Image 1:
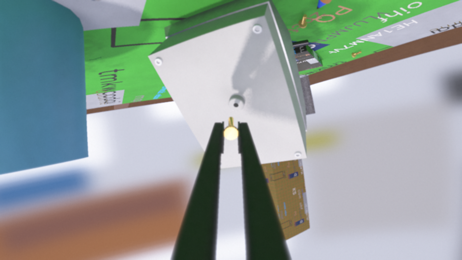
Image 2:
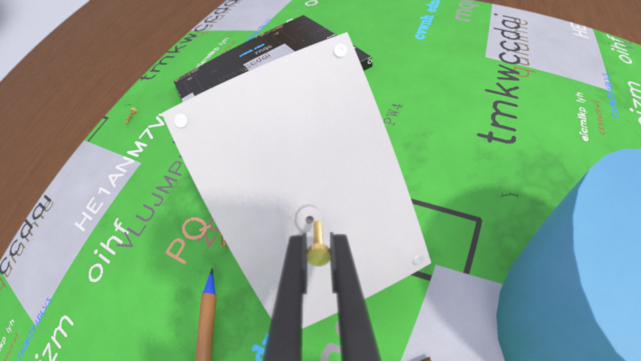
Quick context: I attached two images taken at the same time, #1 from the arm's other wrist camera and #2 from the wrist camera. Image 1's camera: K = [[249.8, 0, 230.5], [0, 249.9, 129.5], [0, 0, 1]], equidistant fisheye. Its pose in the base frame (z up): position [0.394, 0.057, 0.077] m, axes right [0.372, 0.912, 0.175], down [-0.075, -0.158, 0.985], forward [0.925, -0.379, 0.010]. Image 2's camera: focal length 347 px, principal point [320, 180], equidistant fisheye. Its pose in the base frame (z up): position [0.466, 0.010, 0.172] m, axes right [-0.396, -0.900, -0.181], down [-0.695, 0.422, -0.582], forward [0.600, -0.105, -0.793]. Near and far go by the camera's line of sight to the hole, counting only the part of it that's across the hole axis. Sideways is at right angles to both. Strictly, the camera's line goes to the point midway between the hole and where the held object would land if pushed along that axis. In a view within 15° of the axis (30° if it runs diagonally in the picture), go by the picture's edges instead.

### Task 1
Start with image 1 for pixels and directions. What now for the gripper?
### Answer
Swing the grasped bolt's tail end 7 degrees to the left and 17 degrees further from the camera, pivoting on its leading end. Move the grasped bolt 2 mm nearer to the camera. Then slide it straight in.
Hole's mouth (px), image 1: [235, 105]
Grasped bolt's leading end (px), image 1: [231, 118]
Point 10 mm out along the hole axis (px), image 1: [232, 115]
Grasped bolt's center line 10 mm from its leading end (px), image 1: [231, 126]
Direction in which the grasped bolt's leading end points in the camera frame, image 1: [0.00, -0.45, 0.89]
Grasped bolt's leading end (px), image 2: [317, 223]
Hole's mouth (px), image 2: [309, 219]
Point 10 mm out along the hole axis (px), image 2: [314, 228]
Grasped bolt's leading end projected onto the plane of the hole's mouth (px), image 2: [312, 214]
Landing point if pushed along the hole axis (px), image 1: [234, 107]

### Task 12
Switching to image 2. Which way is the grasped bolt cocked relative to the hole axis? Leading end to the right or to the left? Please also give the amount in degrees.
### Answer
Right, 16 degrees

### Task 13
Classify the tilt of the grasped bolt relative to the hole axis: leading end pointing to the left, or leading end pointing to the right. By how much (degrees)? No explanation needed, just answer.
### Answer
Right, 16 degrees
